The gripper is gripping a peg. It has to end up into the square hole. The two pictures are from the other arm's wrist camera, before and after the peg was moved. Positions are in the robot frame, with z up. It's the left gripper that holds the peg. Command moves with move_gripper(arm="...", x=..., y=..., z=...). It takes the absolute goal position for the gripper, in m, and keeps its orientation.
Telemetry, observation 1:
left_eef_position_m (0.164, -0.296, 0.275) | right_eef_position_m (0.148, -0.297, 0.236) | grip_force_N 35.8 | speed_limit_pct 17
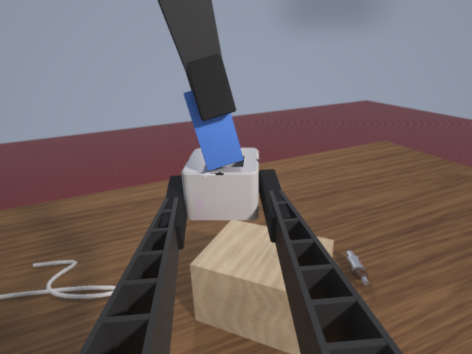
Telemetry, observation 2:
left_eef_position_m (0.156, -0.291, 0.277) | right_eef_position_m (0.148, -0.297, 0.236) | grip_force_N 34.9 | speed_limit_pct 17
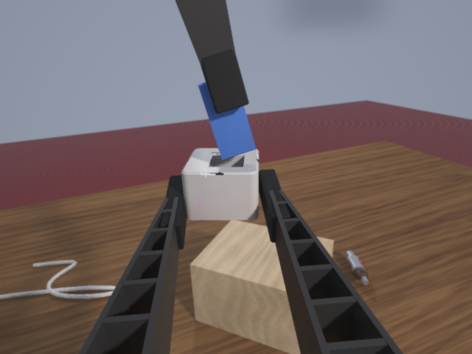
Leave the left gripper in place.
move_gripper(arm="left", x=0.156, y=-0.291, z=0.277)
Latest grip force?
34.9 N
